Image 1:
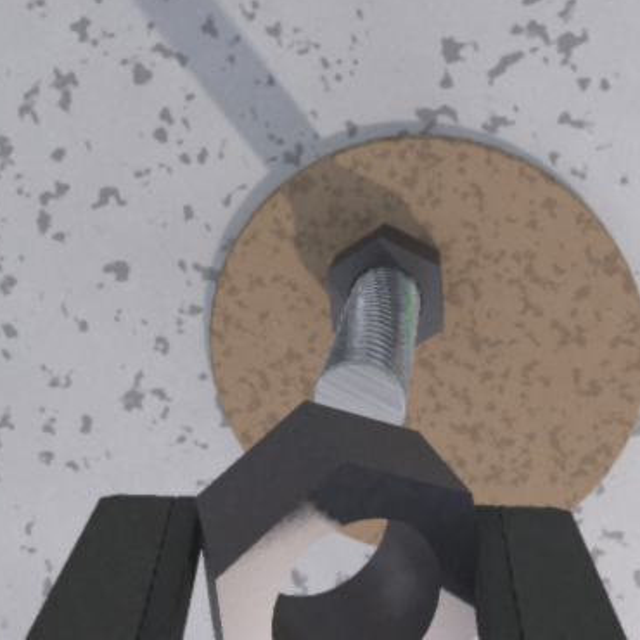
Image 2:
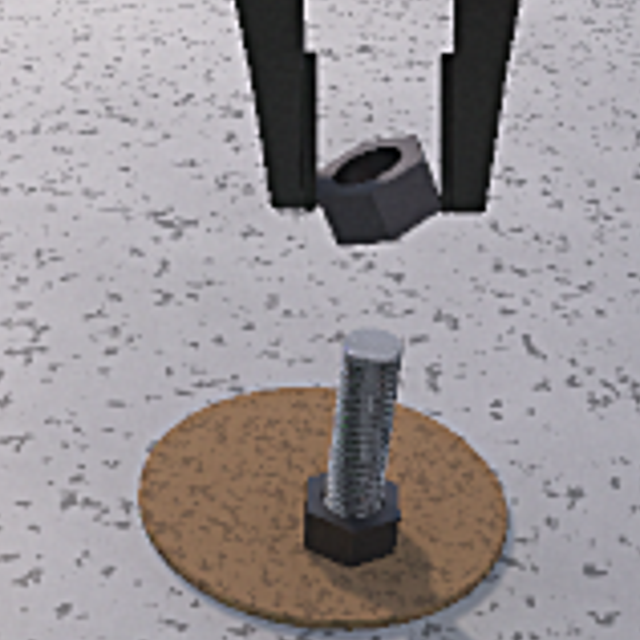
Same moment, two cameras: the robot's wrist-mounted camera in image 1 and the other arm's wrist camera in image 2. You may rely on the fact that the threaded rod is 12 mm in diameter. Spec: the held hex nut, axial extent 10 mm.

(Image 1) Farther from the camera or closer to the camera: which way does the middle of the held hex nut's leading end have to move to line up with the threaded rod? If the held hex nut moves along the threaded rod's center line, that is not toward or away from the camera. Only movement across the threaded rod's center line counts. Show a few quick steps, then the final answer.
Image 1: leading end at (318, 522), threaded rod at (357, 406)
Image 2: leading end at (388, 215), threaded rod at (373, 343)
Let g be the gap along the axis, d the offset away from image 1's camera, and s the offset to the right in image 1
s ≈ -0.9 mm
In image 1 it looks 9.6 mm out along the axis: 0.47 g + 0.88 d + 0.01 s = 9.6
In image 2 it looks 22.7 mm out along the axis: 0.85 g + 0.52 d + 0.11 s = 22.7
Solving: g = 29.9 mm, d = -5.1 mm
So: farther
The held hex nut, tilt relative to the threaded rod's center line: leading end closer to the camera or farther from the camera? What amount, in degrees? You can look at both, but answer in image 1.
8° farther
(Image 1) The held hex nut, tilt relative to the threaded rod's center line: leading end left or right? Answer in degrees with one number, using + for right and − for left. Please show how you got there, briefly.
Leading end at (318, 522)
10 mm back along its center line: (358, 603)
If it were straight, that would be at (293, 611)
The difference has a component of 61.5 px right
At about 14.14 px/mm, that's 61.5 / 14.14 = 4.3 mm
Its rear end leans asin(4.3 / 10) = 25° that way, so its leading end points left
So: -25
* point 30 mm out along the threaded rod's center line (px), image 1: (314, 578)
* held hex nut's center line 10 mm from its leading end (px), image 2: (367, 166)
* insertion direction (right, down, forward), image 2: [-0.06, 0.76, 0.65]
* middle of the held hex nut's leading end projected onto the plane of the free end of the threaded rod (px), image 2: (370, 357)
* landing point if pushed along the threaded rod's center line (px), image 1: (360, 366)
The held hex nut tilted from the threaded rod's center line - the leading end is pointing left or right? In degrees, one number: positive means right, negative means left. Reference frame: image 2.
27
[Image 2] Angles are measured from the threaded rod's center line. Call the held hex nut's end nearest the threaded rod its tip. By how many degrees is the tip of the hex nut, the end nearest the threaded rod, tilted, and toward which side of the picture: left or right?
27° to the right
